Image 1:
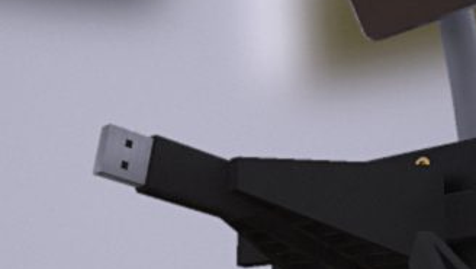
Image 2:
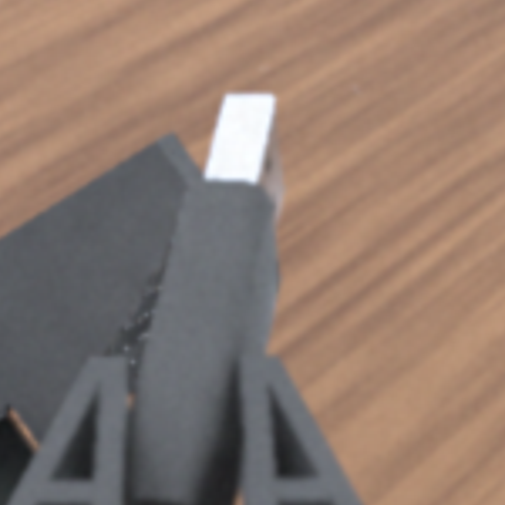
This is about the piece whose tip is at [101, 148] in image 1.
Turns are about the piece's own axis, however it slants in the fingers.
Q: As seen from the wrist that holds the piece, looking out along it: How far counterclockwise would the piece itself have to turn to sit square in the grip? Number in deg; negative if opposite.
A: -7
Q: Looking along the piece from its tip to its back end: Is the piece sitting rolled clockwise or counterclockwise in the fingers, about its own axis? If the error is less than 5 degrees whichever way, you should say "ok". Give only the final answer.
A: clockwise
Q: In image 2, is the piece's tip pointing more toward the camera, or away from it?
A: away
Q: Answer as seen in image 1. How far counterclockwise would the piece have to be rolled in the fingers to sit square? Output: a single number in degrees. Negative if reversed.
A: 7
